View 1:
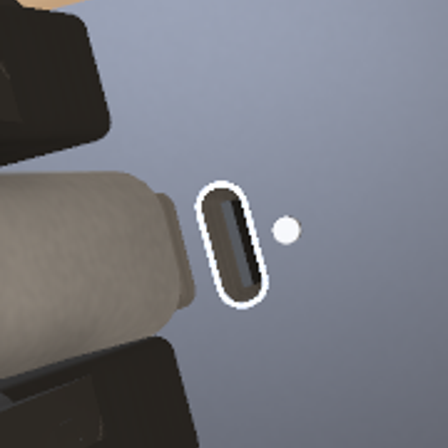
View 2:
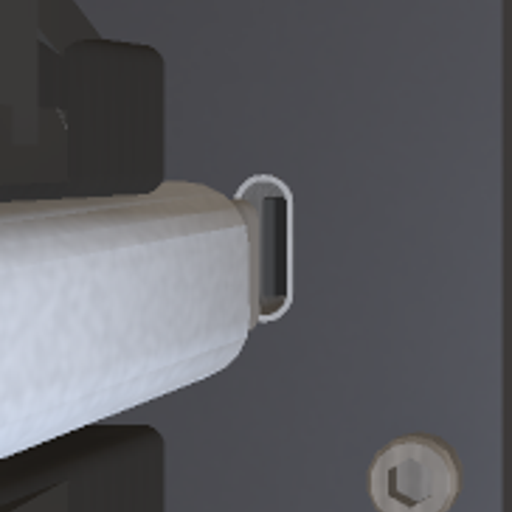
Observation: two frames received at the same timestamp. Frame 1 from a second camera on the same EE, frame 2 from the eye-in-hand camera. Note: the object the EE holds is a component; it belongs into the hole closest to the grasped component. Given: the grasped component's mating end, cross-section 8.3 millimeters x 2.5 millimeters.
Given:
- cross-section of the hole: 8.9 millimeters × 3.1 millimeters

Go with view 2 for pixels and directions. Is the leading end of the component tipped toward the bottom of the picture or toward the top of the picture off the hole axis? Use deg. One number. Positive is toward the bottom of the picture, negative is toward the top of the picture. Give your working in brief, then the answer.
Leading end at [240, 265]
20 mm back along its center line: [45, 313]
If it were straight, that would be at [47, 299]
The difference has a component of 13.8 px toward the bottom of the picture
At about 21.17 px/mm, that's 13.8 / 21.17 = 0.7 mm
Its back end leans asin(0.7 / 20) = 2° that way, so its leading end points toward the top of the picture
Answer: -2
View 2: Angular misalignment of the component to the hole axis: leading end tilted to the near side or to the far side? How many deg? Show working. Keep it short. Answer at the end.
Leading end at [240, 265]
20 mm back along its center line: [45, 313]
If it were straight, that would be at [47, 299]
The difference has a component of 4.4 px to the far side
At about 21.17 px/mm, that's 4.4 / 21.17 = 0.2 mm
Its back end leans asin(0.2 / 20) = 1° that way, so its leading end points to the near side
Answer: Near side, 1°
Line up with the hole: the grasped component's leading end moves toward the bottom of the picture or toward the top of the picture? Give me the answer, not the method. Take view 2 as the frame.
Up
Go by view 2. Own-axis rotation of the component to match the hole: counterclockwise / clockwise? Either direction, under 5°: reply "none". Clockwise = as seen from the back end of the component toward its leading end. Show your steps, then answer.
Across its leading end, its midline runs from [239, 199] to [241, 331]
Matched to the hole, that would run from [239, 199] to [241, 331]
So it's rolled about 0°
Answer: none
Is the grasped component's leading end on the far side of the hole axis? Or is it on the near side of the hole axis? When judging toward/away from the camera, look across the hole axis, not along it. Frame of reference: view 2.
Near side
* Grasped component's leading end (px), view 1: [169, 250]
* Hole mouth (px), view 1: [232, 244]
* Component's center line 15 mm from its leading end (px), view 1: [40, 268]
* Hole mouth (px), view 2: [263, 248]
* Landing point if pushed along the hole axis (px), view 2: [285, 257]
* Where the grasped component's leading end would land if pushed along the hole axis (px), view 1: [211, 241]
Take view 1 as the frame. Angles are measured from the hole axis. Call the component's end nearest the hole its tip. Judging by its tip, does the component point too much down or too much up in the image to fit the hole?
down
